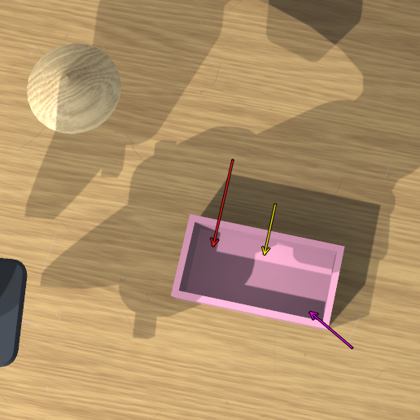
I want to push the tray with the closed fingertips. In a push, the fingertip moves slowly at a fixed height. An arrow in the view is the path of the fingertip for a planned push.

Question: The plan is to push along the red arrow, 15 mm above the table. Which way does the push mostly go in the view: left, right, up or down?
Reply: down

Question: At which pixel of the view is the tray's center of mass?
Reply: [259, 273]

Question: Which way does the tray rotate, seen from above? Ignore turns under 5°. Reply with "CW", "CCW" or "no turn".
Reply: CCW
